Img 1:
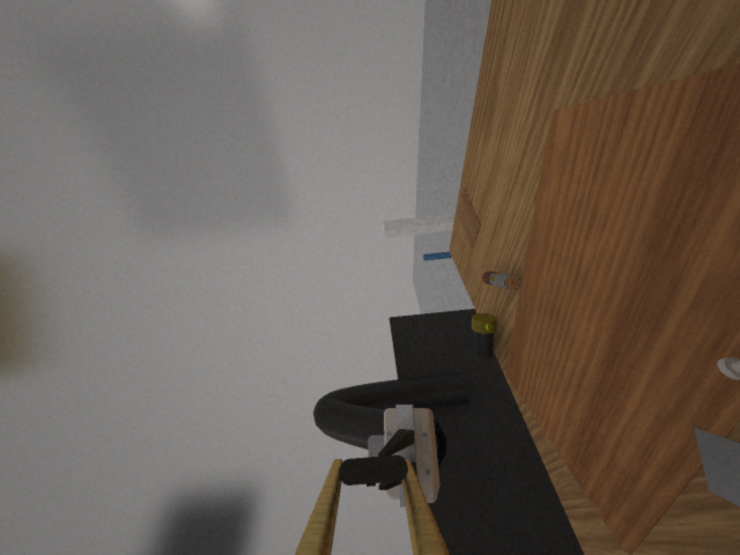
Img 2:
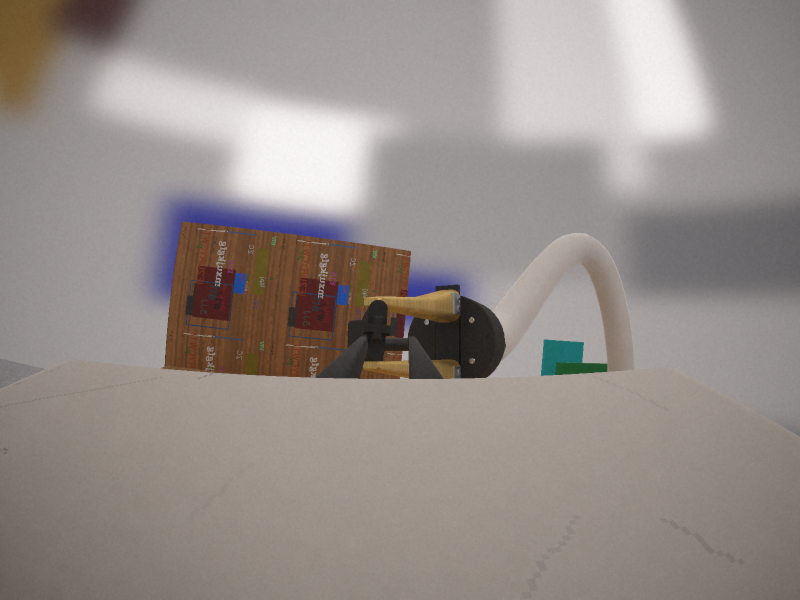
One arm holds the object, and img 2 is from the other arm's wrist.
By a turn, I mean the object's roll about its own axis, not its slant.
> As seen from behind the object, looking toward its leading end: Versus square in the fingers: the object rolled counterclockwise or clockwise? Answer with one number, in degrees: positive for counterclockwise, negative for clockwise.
4

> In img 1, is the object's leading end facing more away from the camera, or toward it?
away

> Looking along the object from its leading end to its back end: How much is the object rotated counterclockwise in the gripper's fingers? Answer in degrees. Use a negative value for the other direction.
-4
